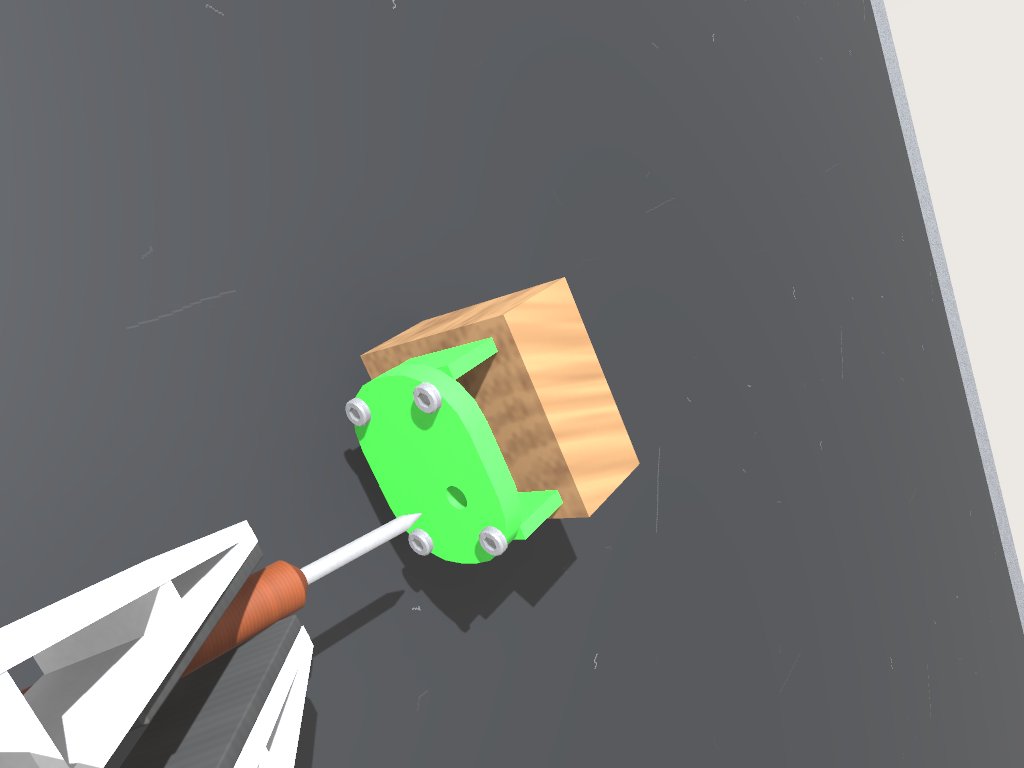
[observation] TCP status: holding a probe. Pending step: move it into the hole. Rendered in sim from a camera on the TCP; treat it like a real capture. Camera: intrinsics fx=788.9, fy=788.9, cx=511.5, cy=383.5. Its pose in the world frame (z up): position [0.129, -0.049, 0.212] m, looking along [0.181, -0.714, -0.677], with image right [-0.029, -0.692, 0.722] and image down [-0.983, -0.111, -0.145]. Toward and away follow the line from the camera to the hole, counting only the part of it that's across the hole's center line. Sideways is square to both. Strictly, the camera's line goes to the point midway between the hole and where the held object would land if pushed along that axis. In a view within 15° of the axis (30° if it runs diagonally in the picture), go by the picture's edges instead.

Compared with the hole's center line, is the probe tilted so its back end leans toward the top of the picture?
yes
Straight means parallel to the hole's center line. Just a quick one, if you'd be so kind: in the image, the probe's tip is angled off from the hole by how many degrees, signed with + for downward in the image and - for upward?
+9°
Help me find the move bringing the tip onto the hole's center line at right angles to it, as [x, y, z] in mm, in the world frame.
[-1.8, -1.1, -0.2]
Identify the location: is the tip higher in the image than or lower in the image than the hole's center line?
higher
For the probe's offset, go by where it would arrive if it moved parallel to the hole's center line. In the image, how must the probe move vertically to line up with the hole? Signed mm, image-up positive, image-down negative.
-2 mm
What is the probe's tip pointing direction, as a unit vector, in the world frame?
[0.37, -0.93, 0.00]
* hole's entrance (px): (456, 497)
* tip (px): (420, 513)
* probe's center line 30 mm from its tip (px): (280, 589)
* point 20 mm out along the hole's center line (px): (383, 558)
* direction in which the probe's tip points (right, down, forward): [0.63, -0.26, 0.73]
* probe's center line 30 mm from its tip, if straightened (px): (292, 618)
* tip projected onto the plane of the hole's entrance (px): (452, 487)
